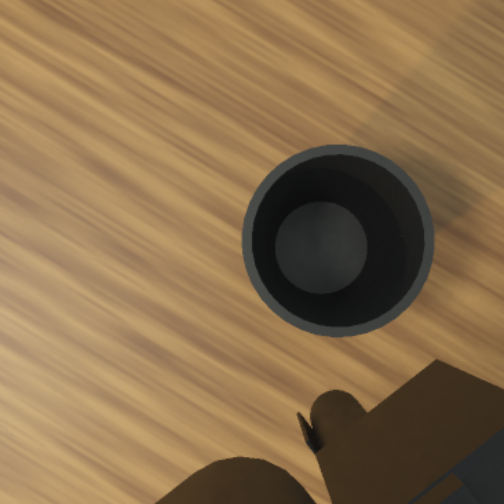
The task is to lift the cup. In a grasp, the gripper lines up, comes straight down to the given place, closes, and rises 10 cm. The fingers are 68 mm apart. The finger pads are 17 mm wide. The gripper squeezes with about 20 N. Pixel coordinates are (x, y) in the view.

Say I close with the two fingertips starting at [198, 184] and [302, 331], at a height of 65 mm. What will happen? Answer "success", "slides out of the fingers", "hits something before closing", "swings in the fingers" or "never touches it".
hits something before closing
